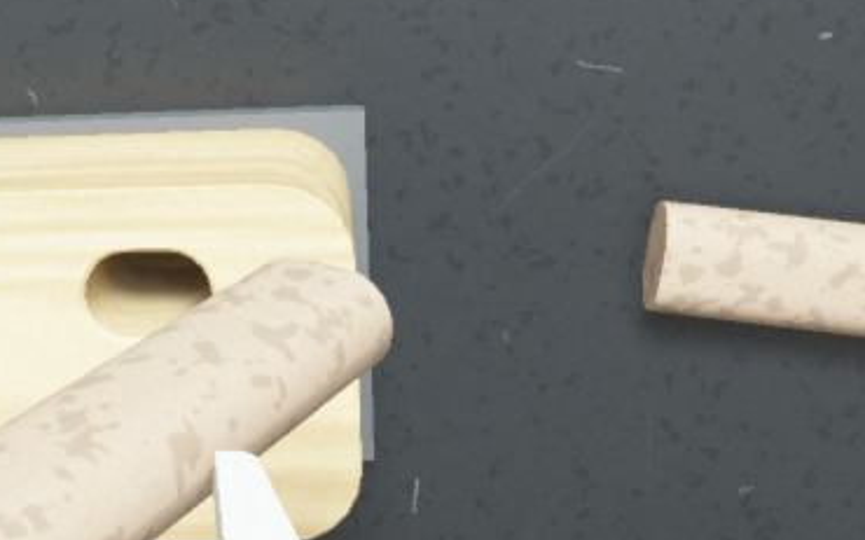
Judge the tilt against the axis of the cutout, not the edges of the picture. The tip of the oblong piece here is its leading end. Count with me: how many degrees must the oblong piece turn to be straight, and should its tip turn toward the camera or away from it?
8 degrees, away from the camera.

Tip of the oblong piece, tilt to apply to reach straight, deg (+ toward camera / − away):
-8°

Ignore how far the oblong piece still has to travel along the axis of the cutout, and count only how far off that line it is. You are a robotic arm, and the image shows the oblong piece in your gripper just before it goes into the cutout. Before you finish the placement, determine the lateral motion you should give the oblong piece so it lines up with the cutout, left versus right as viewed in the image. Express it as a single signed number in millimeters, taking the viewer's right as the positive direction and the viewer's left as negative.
-20.4 mm

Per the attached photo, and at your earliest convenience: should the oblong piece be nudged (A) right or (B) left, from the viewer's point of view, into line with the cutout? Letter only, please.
B

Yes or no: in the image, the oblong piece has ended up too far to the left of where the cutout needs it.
No

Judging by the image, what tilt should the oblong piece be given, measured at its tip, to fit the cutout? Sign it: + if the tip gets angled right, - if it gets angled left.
-27°

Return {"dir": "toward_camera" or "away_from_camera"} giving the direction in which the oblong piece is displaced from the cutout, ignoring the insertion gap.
{"dir": "toward_camera"}

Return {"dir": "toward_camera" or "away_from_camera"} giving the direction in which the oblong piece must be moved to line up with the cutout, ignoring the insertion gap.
{"dir": "away_from_camera"}

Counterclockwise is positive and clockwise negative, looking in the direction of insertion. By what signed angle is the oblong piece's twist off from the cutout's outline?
-4°

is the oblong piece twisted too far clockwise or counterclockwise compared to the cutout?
clockwise
